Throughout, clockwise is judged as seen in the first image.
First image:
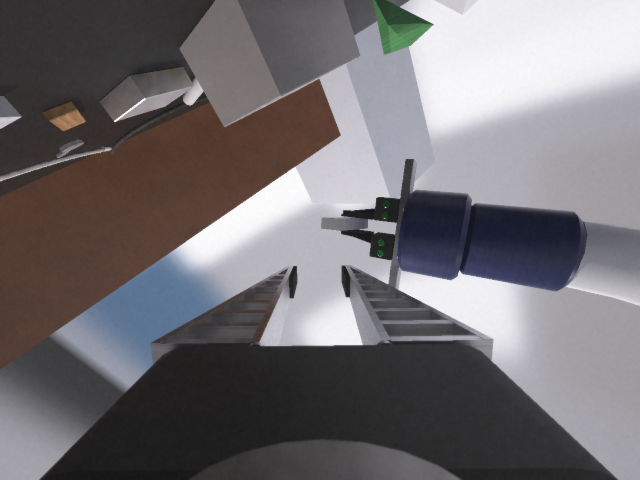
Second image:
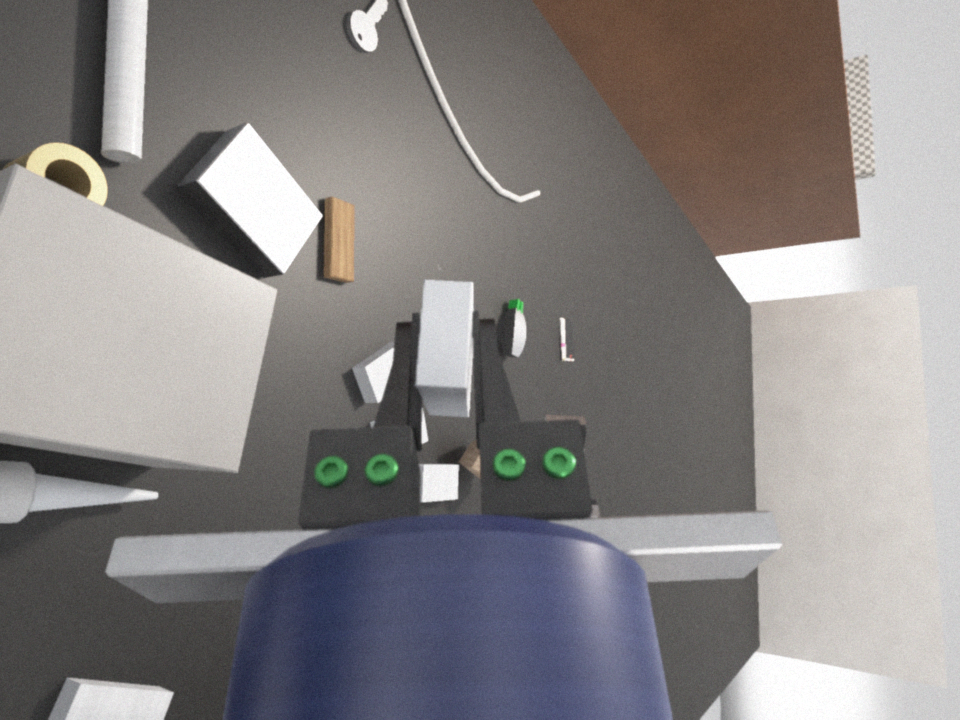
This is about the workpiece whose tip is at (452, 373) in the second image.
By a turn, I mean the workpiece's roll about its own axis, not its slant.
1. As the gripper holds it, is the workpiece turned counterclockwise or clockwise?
Counterclockwise
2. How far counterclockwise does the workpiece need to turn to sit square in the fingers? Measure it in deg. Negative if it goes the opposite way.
-5
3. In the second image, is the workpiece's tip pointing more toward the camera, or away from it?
Away
